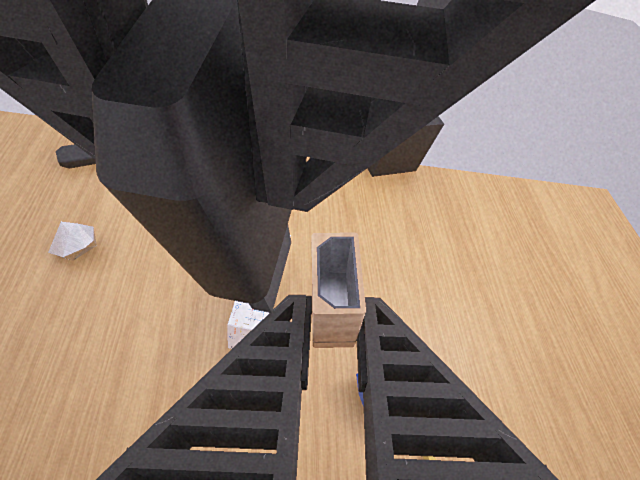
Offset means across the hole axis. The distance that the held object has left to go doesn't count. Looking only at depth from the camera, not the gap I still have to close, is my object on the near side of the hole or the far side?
It's on the near side.
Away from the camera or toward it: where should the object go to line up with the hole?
Away from it
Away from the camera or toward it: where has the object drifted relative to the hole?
Toward it
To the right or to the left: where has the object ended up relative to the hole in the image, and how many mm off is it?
To the left, 15.4 mm
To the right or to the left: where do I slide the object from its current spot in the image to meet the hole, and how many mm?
To the right, 15.4 mm
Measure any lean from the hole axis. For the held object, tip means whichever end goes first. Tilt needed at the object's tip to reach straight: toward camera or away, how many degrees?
Toward, 7°
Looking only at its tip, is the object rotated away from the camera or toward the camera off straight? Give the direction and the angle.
Away from the camera, 7°
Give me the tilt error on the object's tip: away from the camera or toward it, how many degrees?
Away from the camera, 7°
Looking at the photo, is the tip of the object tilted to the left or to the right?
To the right.
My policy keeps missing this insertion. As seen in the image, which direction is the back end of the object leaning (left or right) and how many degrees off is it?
Left, 2 degrees
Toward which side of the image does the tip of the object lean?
Right
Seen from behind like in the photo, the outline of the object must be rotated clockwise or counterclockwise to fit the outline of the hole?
counterclockwise
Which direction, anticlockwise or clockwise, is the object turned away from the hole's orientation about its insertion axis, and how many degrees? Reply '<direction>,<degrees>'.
clockwise,13
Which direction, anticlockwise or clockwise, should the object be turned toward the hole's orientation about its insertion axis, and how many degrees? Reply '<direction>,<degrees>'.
anticlockwise,13
